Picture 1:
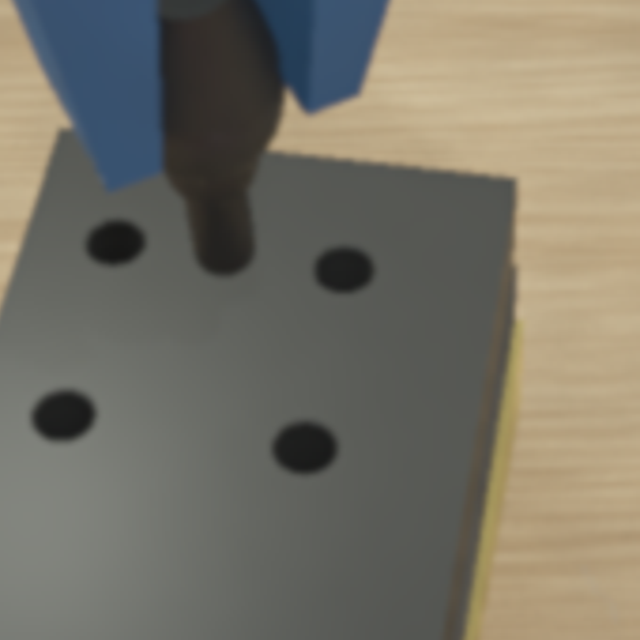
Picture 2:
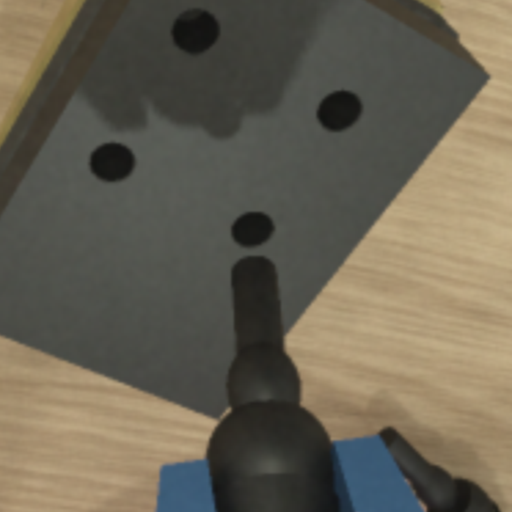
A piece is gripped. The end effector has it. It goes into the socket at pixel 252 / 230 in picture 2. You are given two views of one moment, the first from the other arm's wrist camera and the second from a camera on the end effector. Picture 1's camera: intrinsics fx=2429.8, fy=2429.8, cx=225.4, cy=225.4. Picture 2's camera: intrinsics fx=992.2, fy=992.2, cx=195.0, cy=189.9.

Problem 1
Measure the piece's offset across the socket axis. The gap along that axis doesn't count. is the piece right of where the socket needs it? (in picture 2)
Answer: no
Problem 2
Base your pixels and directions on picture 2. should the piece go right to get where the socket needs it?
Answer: yes
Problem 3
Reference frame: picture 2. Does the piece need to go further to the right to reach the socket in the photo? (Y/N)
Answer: Y
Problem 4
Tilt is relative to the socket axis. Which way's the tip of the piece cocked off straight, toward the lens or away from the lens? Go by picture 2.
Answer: Toward
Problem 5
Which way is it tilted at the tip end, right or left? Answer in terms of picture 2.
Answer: right
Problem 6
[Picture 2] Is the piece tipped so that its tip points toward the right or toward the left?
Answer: Its tip points toward the right.
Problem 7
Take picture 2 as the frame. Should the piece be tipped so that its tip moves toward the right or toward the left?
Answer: Its tip should move toward the left.
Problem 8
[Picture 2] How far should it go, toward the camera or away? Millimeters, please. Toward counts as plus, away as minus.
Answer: -9.9 mm
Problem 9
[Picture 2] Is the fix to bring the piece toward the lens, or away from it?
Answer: Away from the lens, 9.9 mm.
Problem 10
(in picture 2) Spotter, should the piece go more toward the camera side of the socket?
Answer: No
